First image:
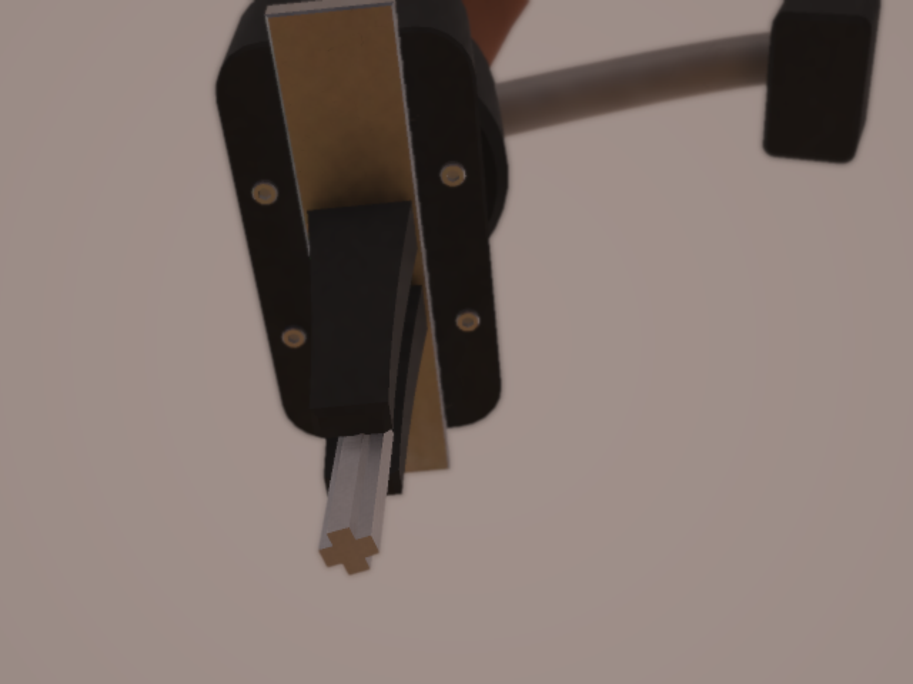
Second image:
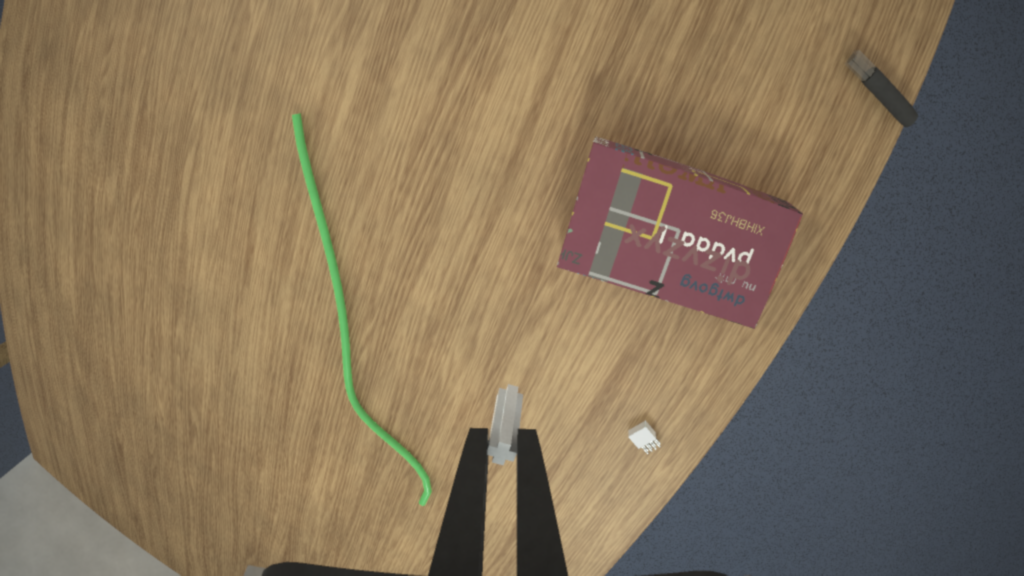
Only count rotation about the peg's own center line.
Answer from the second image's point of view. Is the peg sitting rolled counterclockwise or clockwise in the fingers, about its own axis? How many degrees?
15 degrees clockwise
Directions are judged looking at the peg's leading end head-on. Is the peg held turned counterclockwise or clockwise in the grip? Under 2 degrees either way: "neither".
counterclockwise
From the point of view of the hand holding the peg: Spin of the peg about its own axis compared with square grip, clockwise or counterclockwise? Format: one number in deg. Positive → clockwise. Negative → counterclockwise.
15
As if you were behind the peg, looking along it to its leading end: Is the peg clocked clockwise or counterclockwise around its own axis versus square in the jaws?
clockwise
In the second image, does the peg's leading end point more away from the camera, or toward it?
away
